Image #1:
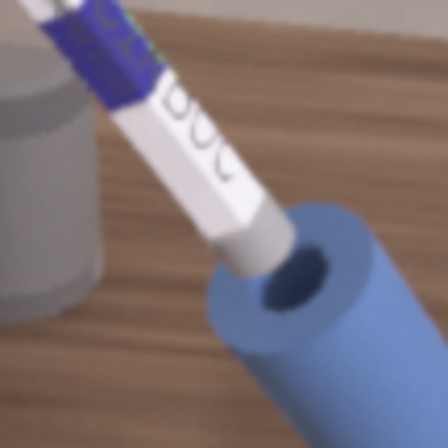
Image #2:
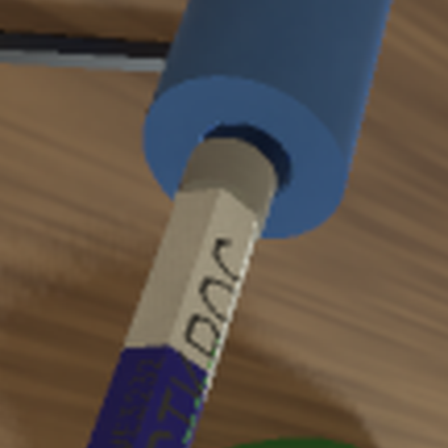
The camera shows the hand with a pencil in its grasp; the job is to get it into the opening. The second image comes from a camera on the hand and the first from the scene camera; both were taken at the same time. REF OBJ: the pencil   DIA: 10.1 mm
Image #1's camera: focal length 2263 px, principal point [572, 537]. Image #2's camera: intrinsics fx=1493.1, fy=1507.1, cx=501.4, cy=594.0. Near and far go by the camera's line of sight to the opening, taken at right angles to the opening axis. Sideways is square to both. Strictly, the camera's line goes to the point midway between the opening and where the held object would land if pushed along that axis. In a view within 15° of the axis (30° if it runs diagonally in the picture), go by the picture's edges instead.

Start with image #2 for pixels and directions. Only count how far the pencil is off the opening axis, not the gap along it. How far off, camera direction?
2 mm too close to the camera.
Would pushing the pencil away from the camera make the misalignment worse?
No
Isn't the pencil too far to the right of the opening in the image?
No
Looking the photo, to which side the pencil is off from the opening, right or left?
Left
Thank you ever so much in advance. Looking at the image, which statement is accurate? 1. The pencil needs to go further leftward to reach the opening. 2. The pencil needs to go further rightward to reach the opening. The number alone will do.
2
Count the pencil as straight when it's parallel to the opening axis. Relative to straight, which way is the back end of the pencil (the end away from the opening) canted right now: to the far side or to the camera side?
Camera side
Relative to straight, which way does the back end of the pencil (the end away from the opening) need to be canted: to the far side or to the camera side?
Far side
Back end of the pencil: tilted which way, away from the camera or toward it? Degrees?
Toward the camera, 3°
